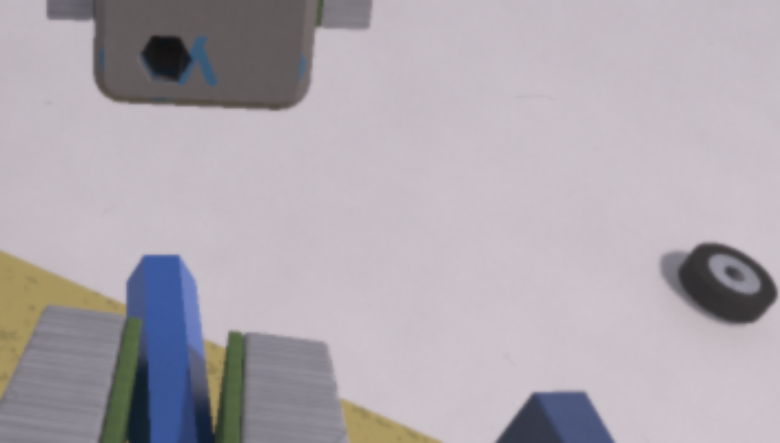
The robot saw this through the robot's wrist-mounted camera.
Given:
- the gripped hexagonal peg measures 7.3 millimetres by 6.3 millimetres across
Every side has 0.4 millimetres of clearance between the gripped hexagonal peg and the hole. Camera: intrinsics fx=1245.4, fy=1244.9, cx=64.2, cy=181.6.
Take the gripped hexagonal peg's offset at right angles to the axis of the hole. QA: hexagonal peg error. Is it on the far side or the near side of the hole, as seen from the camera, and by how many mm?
Far side, 3 mm

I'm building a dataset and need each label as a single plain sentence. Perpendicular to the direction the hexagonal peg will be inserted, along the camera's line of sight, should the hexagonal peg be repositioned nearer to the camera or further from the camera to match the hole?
It should be repositioned nearer to the camera.

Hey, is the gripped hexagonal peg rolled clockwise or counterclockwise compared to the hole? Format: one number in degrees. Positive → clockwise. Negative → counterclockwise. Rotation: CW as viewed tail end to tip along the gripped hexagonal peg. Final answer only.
-2

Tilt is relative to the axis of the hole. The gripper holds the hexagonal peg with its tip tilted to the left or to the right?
The tip is tilted to the left.

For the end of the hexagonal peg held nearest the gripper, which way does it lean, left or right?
right

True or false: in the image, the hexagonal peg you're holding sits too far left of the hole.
False

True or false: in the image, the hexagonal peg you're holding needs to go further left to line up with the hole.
True
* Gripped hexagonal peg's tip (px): (161, 281)
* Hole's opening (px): (164, 59)
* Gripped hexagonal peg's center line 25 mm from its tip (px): (170, 417)
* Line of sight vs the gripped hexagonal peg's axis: 28°
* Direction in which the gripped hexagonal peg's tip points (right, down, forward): [0.04, -0.40, 0.92]
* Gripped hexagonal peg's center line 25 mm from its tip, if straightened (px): (146, 416)
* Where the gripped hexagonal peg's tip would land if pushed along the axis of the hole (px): (184, 79)
